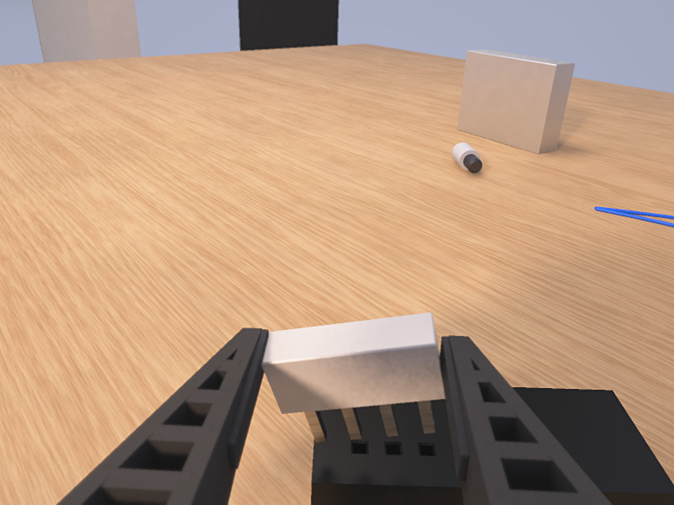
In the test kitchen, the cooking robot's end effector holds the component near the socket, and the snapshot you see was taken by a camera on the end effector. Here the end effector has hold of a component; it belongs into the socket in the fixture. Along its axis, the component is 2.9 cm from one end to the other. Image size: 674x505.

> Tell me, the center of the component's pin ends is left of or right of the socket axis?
Left
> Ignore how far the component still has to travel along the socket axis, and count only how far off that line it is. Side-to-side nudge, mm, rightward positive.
8.4 mm
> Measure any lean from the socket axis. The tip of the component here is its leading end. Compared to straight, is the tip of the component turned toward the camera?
No
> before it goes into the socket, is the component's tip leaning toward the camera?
no
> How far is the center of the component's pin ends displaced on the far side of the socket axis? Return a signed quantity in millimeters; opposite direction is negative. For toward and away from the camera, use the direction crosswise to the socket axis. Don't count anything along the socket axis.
-6.8
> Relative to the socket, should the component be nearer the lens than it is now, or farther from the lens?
Farther
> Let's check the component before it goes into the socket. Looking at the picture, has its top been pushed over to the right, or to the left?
Left
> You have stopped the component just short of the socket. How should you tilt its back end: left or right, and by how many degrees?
Right, 12.9°
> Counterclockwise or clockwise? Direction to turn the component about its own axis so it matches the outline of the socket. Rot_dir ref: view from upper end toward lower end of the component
Counterclockwise
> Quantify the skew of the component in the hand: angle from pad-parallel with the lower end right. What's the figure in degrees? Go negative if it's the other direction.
11.9
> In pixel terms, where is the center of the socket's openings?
(410, 448)
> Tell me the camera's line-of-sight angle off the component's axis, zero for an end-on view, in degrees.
38.4°
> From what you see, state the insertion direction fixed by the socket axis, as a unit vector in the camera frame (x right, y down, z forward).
[-0.03, 0.89, 0.45]
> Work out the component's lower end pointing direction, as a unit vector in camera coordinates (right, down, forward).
[0.22, 0.81, 0.55]
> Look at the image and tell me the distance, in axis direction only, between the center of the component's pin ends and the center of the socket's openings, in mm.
9.9 mm
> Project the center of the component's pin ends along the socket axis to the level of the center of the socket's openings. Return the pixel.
(371, 465)
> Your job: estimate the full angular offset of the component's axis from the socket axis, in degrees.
16.0°
